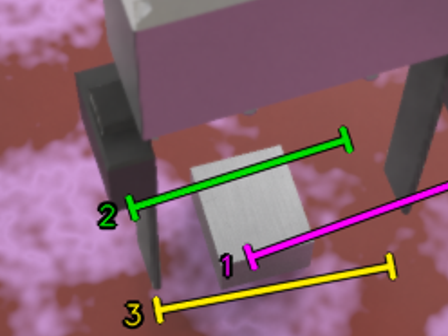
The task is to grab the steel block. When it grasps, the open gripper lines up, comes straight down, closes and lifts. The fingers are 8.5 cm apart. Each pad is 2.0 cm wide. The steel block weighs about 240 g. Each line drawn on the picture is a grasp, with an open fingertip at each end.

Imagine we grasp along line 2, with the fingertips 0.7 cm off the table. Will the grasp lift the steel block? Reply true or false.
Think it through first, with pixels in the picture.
Open fingertips: (132, 207) and (346, 139)
Way in: clear.
The fingers overlap it by 1.6 cm from their tips.
Width at the pads: 3.4 cm
Once gripped, the pads press on it head-on.
Weight: about 240 g
Center of mass: (250, 217), 1.7 cm horizontally from the middle of where it's gripped
The pads can hold that.
Answer: true
